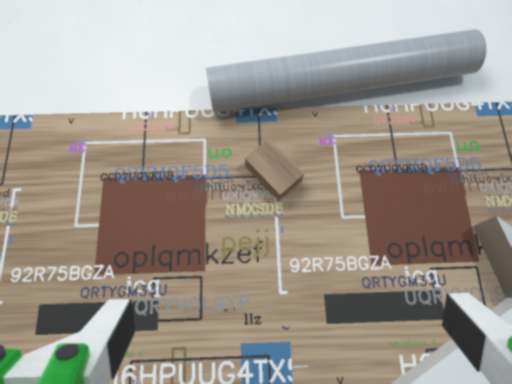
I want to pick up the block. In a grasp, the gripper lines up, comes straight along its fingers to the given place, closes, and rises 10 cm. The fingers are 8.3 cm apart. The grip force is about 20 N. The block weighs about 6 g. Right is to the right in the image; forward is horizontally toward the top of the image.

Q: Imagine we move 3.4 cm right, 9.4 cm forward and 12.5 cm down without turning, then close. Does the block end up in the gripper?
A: No

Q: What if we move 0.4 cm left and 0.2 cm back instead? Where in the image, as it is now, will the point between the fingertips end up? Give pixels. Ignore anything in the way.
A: (274, 322)

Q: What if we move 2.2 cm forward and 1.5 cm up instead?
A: (292, 218)

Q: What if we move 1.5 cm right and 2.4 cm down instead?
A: (328, 314)

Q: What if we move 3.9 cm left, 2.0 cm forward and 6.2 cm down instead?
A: (186, 266)

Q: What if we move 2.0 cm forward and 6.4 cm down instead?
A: (275, 269)

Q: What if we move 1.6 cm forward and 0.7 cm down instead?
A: (286, 258)

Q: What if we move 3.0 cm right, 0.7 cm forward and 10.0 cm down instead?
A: (330, 303)

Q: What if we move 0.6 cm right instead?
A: (310, 312)
